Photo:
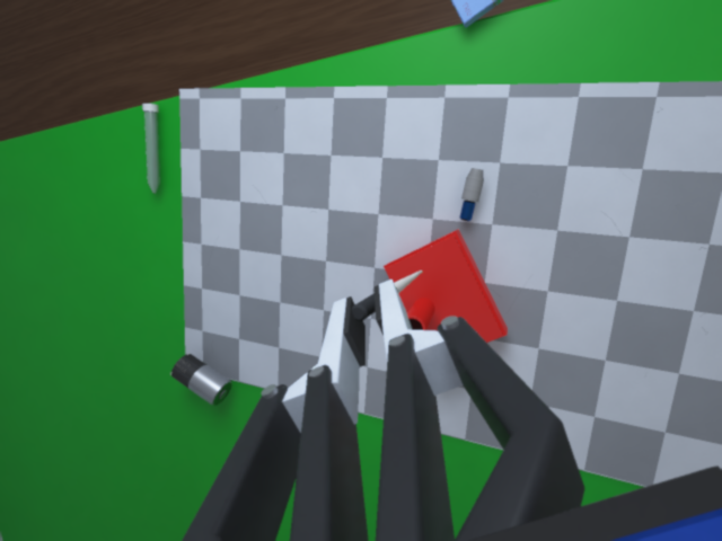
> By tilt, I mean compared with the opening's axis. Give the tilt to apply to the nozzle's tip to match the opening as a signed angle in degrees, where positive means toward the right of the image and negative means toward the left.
-10°

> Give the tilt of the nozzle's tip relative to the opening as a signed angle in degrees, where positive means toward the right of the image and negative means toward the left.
+10°

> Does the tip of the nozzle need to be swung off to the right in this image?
No.

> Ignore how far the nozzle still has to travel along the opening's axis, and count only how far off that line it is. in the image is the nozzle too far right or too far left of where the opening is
too far right

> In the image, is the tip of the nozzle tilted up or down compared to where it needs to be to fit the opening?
up

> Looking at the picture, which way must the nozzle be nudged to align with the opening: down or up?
Down

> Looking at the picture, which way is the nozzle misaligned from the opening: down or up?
Up

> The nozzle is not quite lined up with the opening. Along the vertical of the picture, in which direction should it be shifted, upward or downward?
Downward
